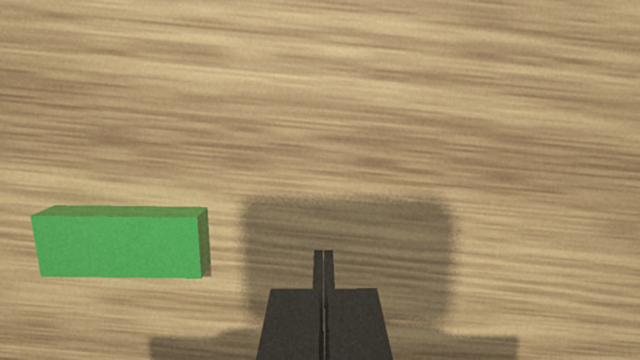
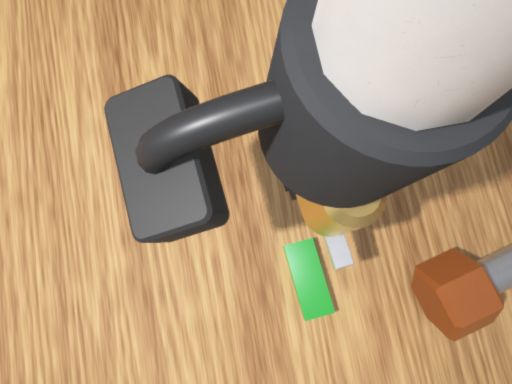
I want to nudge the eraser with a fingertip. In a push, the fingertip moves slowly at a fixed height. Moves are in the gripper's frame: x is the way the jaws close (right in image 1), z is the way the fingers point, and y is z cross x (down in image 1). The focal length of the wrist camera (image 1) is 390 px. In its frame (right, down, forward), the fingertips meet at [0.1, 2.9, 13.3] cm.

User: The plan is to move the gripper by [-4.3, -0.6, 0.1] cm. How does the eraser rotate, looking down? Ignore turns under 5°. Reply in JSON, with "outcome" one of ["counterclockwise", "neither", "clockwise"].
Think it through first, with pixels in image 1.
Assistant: The push goes from [323, 265] to [195, 250].
In image 1, it goes mostly left.
The center of mass is at [126, 241].
The push's line passes through the center of mass.
Pushing left, through the center of mass, slides it with almost no turn.
Answer: {"outcome": "neither"}
